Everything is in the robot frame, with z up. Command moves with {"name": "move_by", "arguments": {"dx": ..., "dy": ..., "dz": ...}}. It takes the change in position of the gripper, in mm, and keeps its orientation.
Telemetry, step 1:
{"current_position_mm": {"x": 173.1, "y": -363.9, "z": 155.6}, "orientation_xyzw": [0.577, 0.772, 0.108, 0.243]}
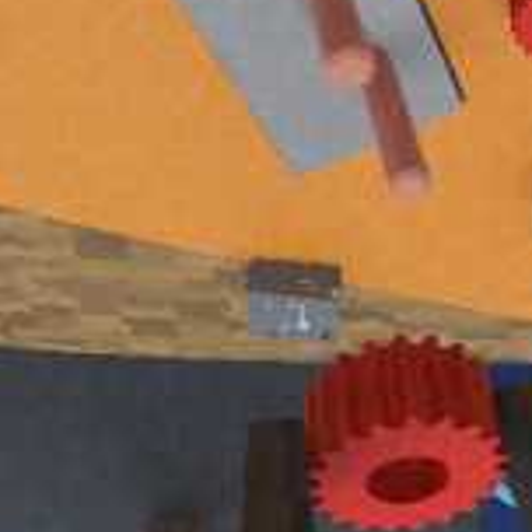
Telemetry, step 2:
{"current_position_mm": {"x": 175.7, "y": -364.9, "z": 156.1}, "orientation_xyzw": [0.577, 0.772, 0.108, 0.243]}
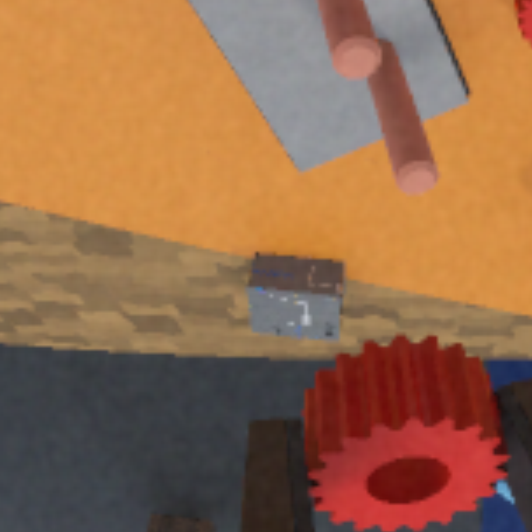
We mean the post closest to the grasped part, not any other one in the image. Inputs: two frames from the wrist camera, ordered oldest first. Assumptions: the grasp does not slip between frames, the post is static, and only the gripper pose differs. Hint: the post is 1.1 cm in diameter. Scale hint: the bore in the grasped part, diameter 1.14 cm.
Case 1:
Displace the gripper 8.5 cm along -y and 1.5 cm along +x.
{"name": "move_by", "arguments": {"dx": 15.0, "dy": -85.0, "dz": 0.0}}

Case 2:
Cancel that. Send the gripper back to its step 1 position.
{"name": "move_by", "arguments": {"dx": -2.6, "dy": 1.0, "dz": -0.5}}
